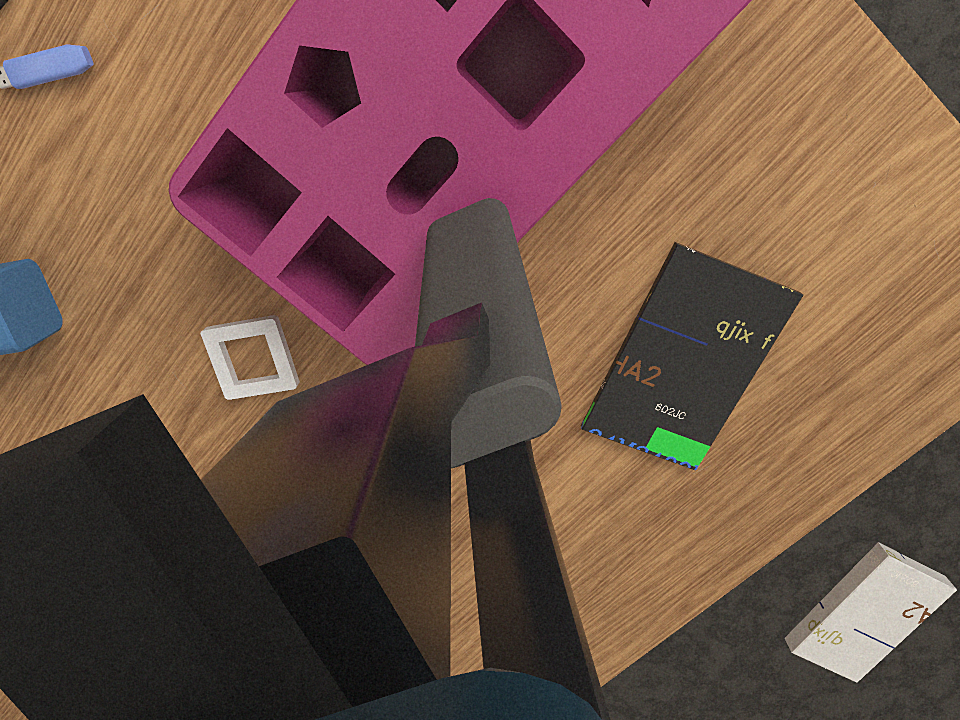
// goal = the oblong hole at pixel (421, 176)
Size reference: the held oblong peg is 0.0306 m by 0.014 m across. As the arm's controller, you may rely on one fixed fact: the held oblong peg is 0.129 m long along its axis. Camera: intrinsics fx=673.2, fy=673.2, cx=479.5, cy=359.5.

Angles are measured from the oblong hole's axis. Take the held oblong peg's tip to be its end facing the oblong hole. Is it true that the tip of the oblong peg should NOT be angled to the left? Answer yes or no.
yes
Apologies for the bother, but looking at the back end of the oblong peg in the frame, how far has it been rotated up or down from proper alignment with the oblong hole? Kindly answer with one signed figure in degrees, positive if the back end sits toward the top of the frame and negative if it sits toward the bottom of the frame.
-4°
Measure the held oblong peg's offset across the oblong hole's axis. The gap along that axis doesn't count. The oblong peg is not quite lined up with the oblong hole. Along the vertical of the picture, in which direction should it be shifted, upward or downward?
Upward
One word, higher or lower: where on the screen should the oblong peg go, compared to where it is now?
higher
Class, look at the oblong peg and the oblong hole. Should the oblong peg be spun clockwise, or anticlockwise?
anticlockwise
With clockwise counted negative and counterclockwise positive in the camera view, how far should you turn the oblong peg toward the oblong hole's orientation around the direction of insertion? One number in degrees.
+24°
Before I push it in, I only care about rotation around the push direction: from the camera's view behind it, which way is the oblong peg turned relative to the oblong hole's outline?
Clockwise
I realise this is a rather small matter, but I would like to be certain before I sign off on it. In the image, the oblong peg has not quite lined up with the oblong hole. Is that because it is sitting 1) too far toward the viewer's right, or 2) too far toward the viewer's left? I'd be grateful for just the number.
1
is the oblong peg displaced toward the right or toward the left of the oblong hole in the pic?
toward the right
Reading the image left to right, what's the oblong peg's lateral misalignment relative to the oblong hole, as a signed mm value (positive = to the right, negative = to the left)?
+16.5 mm
